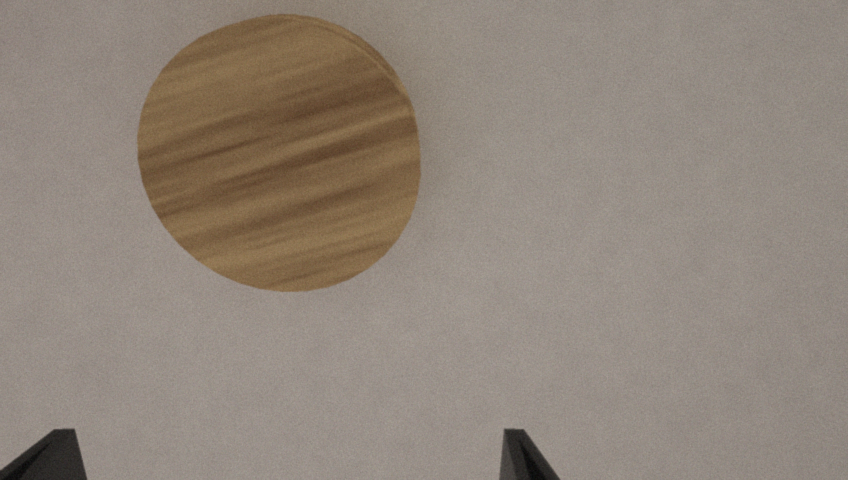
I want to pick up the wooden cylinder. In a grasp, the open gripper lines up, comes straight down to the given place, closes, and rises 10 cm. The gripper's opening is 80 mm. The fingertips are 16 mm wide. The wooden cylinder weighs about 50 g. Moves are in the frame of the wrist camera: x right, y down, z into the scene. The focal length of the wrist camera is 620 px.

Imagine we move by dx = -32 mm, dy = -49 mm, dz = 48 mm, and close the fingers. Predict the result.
A finger hits the wooden cylinder on the way in.
